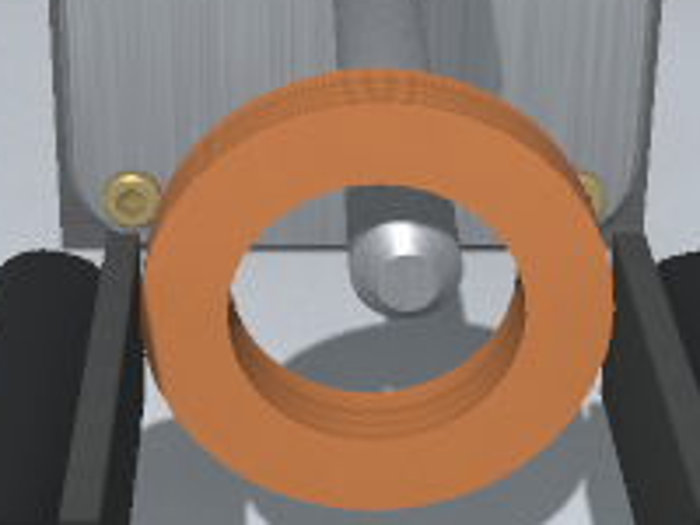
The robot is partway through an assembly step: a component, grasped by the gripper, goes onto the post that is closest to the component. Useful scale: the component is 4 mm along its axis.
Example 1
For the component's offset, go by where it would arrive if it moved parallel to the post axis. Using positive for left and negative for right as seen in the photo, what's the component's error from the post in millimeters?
+2 mm
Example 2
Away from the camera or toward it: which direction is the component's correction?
Away from the camera.
